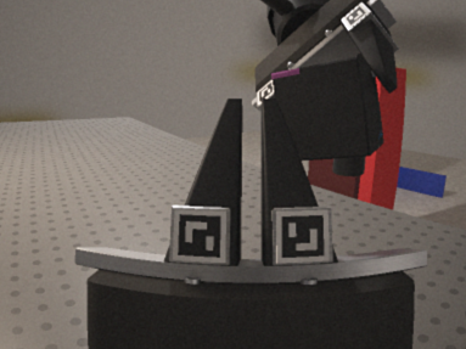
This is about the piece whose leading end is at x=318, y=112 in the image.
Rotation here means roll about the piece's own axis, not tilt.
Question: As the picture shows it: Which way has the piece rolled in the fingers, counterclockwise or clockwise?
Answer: Clockwise

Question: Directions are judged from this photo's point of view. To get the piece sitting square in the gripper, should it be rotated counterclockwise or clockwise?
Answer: Counterclockwise
